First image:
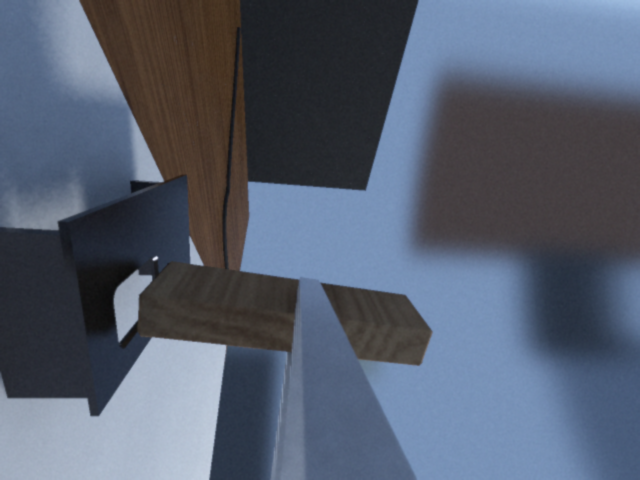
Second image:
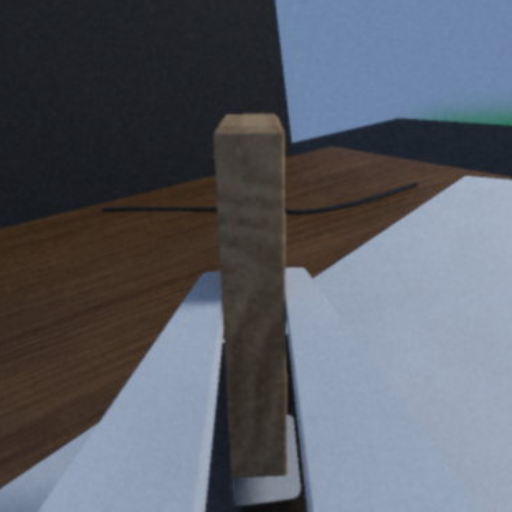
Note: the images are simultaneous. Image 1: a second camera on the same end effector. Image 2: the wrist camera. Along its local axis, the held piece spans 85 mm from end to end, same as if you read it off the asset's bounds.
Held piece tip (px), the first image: [153, 294]
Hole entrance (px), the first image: [140, 297]
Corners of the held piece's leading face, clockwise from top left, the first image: [167, 263], [165, 294], [136, 332], [138, 294]
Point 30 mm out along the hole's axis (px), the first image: [242, 300]
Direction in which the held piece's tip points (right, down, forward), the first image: [-0.97, -0.16, -0.16]
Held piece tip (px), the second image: [259, 440]
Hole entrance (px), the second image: [265, 450]
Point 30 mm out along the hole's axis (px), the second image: [249, 356]
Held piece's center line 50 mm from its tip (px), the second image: [254, 269]
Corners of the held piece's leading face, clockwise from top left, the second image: [238, 410], [279, 408], [283, 476], [235, 479]
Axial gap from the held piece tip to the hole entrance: 3.7 mm
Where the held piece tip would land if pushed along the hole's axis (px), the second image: [261, 451]
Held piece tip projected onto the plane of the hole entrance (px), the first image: [140, 294]
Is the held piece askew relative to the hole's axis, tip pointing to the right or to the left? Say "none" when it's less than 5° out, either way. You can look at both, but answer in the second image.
Left
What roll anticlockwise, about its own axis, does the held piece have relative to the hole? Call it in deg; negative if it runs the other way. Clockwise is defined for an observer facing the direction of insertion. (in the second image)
0
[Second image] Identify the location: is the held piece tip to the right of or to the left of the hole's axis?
Left
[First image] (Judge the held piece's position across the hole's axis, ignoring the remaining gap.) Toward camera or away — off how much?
0.6 mm toward the camera.
